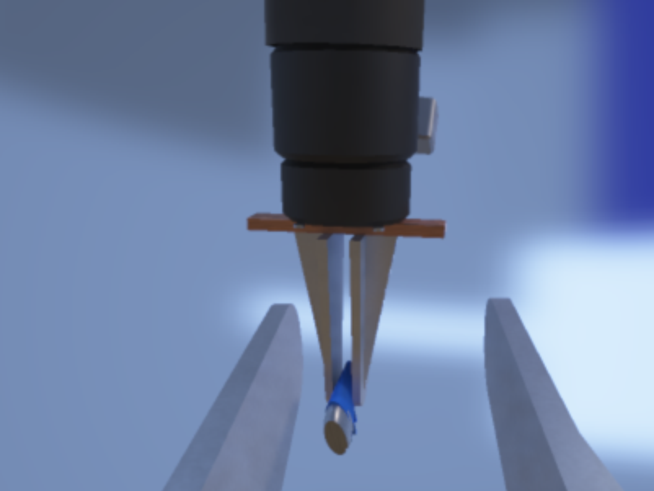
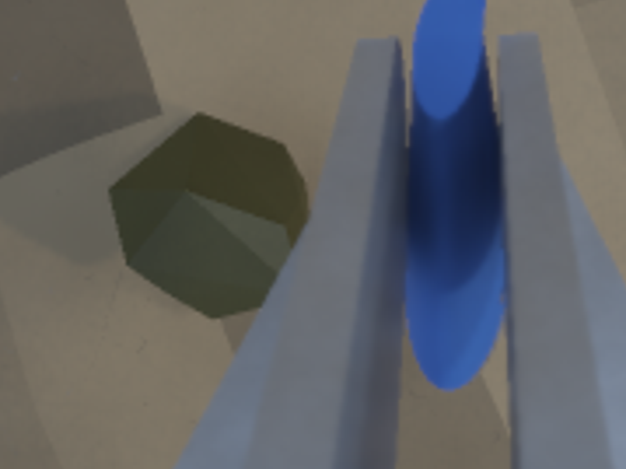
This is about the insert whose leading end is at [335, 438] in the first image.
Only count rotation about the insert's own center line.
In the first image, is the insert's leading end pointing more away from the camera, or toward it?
toward
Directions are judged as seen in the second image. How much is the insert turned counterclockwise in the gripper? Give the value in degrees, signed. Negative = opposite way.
-5
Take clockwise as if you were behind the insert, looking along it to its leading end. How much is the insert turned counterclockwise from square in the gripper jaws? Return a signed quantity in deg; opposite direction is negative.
-5
